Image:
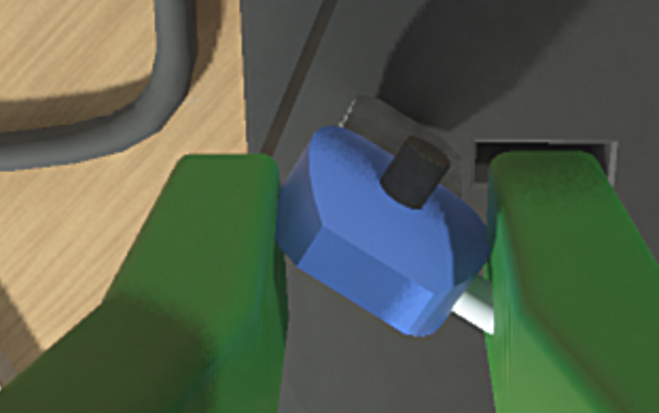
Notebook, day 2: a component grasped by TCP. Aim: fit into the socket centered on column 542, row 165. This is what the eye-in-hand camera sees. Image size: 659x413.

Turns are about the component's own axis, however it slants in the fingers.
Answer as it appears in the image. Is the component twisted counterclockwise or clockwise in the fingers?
Clockwise

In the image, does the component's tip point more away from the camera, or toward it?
Away

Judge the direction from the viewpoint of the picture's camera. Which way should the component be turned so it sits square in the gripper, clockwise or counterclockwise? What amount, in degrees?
Counterclockwise, 31.7°

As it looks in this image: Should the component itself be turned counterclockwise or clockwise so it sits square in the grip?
Counterclockwise

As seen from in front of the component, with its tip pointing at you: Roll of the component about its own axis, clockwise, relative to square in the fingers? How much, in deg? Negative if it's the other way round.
-31.7
